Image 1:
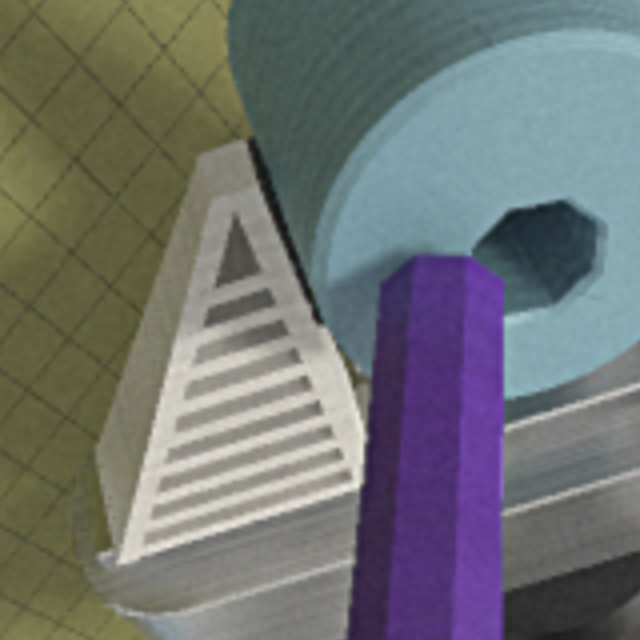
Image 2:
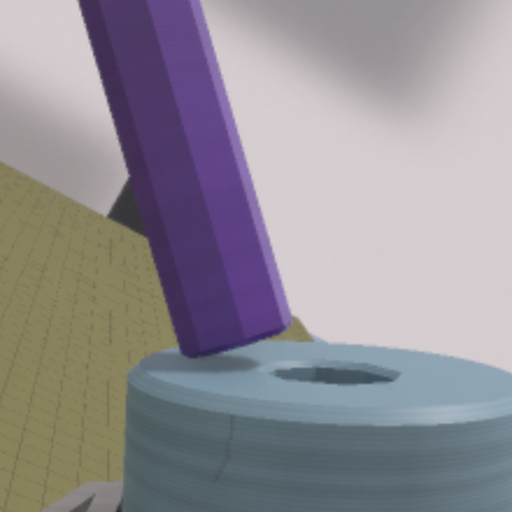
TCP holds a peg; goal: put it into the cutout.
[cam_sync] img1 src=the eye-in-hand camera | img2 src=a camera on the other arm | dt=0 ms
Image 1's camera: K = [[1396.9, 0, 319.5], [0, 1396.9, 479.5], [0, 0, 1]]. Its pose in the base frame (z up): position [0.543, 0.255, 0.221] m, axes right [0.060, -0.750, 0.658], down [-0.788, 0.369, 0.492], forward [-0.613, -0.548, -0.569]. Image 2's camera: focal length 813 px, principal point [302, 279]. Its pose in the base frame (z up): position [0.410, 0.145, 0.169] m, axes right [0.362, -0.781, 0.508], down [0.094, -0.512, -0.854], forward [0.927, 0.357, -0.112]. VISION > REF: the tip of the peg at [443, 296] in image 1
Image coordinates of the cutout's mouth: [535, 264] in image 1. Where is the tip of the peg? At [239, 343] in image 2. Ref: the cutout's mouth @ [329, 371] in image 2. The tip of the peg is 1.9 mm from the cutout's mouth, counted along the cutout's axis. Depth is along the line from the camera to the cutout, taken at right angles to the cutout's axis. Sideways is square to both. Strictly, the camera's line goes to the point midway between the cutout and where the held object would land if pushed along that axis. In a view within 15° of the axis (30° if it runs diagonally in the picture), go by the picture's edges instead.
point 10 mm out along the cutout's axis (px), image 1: [575, 335]
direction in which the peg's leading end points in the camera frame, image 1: [0.09, -0.76, 0.65]
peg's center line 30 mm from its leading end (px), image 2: [153, 46]
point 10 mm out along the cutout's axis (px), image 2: [334, 265]
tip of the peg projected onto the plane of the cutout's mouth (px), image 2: [238, 363]
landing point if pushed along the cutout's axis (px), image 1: [437, 282]
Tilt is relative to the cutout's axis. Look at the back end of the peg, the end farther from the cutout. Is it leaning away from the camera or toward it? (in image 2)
Away
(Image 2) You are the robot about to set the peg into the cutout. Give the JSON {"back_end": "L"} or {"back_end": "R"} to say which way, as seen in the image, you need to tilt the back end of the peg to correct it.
{"back_end": "R"}
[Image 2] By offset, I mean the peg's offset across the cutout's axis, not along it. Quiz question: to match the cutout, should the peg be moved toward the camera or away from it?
Toward it
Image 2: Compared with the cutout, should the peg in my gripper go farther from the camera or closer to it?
It should go closer to the camera.
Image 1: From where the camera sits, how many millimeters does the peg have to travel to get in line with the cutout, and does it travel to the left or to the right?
8.3 mm, to the right
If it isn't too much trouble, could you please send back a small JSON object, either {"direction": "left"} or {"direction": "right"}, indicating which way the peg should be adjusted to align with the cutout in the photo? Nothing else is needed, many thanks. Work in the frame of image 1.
{"direction": "right"}
